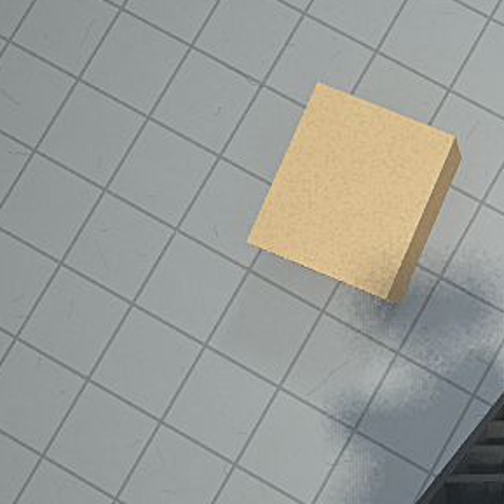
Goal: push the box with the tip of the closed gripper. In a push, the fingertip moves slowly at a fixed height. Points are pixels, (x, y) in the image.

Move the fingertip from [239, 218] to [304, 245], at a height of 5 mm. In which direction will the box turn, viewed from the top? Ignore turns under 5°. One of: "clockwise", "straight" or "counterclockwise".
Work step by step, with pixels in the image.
In the image, it goes mostly right.
The center of mass is at [359, 197]. Projected to the push's height, it's at [365, 203].
The push's line passes below the center of mass.
Pushing right, below the center of mass, turns it counterclockwise.
Answer: counterclockwise
